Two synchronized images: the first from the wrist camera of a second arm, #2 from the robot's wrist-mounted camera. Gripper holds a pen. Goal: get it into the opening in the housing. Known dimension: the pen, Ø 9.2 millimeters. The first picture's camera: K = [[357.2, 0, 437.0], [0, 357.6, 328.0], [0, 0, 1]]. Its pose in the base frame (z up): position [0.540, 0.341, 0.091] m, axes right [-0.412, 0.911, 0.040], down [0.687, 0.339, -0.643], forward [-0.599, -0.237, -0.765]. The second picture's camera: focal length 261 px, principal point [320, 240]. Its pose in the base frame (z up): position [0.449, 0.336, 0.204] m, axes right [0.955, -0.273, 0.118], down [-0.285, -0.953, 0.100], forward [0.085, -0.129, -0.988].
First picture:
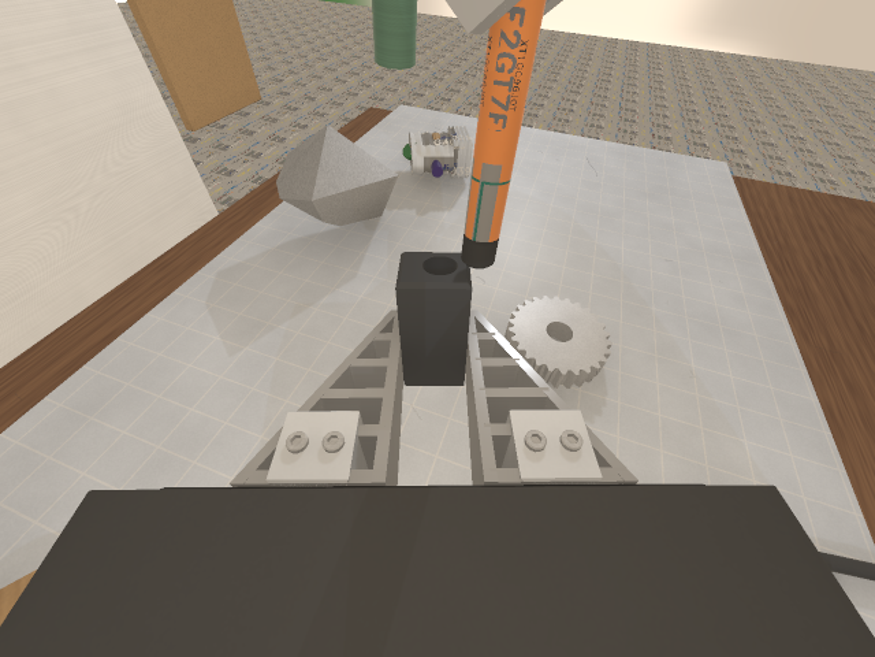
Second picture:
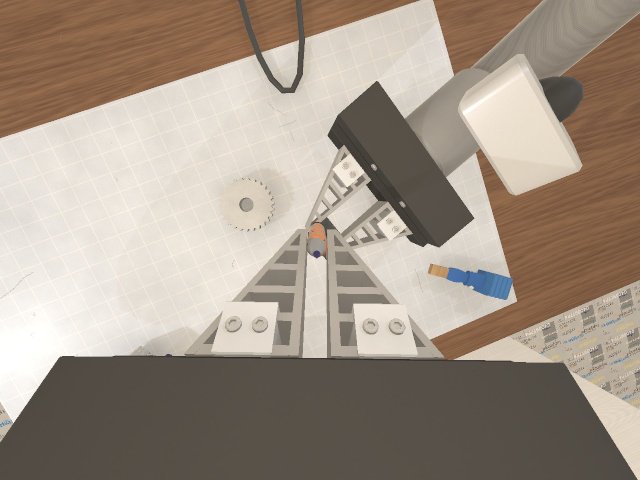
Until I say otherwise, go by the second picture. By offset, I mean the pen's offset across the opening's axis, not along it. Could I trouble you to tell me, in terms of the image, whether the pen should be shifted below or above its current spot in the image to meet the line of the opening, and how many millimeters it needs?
Below, 9 mm
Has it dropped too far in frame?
No
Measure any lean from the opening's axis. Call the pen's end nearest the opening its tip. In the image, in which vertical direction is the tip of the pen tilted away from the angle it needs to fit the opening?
Down
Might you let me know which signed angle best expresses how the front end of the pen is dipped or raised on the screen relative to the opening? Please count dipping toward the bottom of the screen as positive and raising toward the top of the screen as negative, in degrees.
+3°
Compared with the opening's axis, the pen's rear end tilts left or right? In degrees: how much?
left, 1°
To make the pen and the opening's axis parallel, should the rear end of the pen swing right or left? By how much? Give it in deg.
right, 1°
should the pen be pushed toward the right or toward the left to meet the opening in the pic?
toward the right
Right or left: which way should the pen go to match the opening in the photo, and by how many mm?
Right, 6 mm
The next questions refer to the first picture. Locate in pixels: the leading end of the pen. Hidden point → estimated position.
[477, 261]
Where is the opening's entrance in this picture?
[440, 265]
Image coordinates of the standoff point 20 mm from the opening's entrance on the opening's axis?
[440, 194]
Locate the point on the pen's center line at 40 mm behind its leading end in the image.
[504, 88]
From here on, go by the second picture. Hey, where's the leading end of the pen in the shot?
[317, 228]
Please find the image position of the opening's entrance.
[325, 240]
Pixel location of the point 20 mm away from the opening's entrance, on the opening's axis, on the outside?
[326, 247]
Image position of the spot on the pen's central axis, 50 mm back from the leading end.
[317, 240]
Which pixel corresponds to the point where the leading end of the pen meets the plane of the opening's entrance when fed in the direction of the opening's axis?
[317, 227]
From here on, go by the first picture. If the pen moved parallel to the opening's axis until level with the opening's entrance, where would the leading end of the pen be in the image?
[476, 267]
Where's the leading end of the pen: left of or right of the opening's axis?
right
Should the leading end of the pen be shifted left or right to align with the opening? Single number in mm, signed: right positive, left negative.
-10
